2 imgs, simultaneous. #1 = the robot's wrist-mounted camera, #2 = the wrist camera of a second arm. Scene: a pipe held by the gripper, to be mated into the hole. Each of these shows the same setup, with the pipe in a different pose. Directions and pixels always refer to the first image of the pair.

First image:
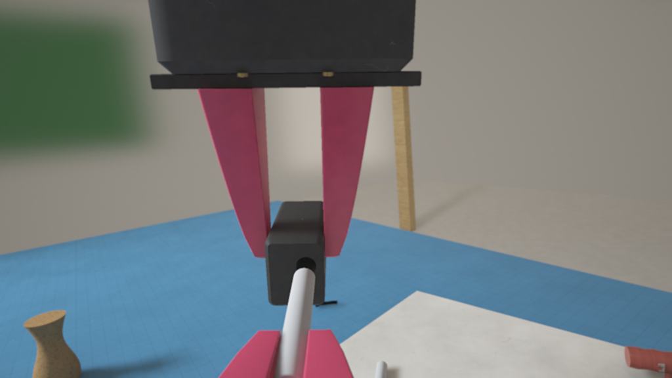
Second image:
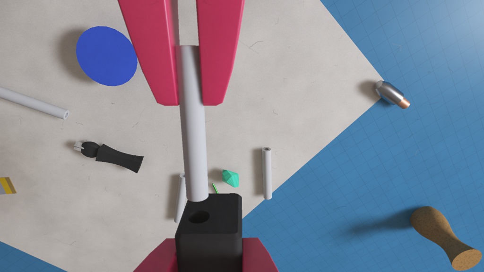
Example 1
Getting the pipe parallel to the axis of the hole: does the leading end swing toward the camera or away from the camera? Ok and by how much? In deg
0 degrees
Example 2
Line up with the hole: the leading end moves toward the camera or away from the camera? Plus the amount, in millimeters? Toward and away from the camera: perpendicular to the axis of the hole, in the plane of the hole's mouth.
0.0 mm
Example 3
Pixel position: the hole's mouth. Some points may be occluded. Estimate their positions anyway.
(306, 266)

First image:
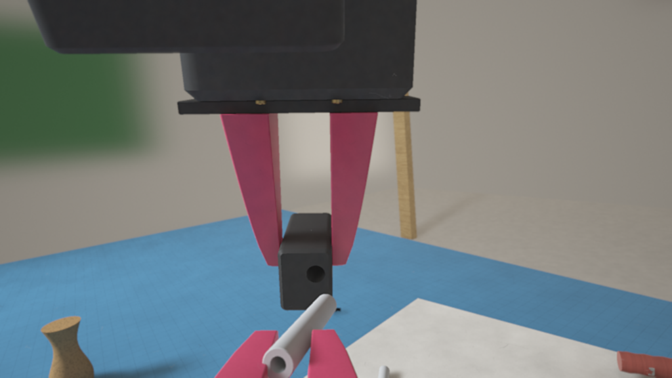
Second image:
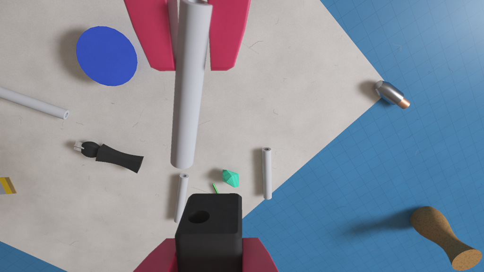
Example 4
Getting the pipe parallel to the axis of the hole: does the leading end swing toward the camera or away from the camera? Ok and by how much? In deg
toward, 16 degrees
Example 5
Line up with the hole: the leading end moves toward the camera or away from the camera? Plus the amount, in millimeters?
toward, 0.8 mm
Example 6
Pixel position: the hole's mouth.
(315, 274)

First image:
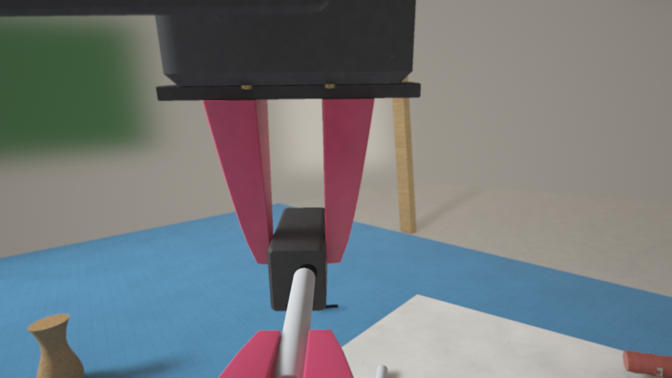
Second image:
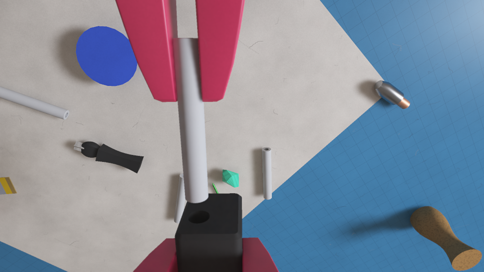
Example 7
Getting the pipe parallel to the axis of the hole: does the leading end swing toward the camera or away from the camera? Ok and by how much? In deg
0 degrees
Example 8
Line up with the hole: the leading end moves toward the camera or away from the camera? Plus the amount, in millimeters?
away, 4.5 mm
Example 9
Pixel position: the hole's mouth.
(307, 273)

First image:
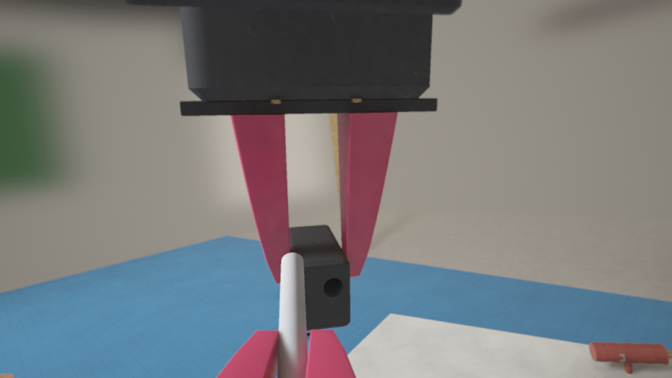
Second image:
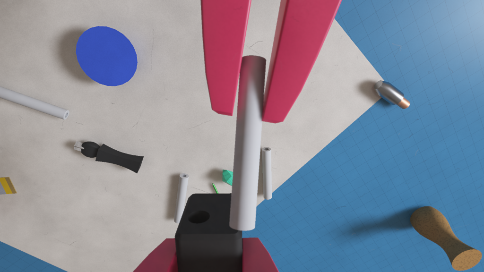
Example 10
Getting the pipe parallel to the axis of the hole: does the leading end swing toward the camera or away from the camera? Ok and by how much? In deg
away, 16 degrees
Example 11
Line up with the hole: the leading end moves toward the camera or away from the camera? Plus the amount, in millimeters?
away, 22.2 mm
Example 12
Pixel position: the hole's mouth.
(333, 287)

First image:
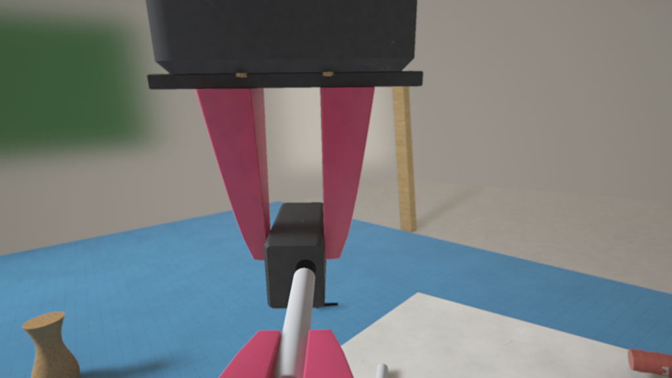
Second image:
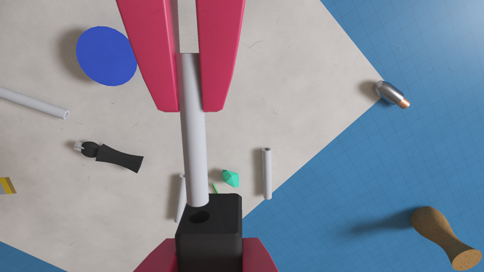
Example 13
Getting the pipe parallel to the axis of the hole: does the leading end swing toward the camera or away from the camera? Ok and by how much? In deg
0 degrees
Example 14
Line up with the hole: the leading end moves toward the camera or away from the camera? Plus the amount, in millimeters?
0.0 mm
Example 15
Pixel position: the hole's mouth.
(305, 269)
